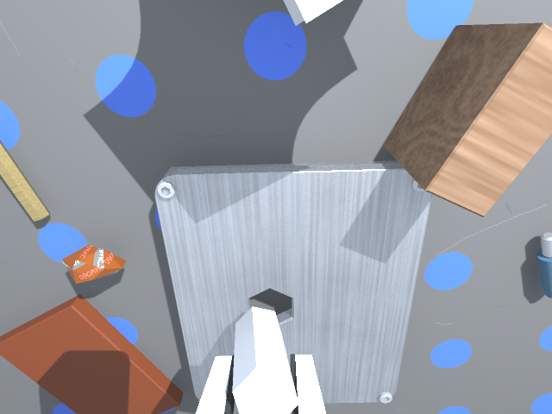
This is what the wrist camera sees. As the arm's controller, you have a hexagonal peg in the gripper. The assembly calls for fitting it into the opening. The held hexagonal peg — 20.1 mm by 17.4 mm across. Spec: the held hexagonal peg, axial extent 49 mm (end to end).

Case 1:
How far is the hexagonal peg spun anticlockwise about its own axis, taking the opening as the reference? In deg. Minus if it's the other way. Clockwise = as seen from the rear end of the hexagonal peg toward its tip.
13
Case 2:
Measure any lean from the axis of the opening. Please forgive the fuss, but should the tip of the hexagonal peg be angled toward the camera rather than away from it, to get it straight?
Yes
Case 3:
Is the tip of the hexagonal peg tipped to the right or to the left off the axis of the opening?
Left
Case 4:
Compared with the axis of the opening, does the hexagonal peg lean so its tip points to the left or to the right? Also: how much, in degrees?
Left, 5°
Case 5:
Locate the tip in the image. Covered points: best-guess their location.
(258, 327)
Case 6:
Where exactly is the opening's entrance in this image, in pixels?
(270, 309)
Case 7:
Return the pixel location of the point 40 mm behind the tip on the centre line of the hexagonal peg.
(264, 382)
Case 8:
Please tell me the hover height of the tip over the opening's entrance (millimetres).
10.8 mm
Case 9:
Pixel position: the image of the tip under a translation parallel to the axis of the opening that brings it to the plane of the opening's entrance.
(259, 309)
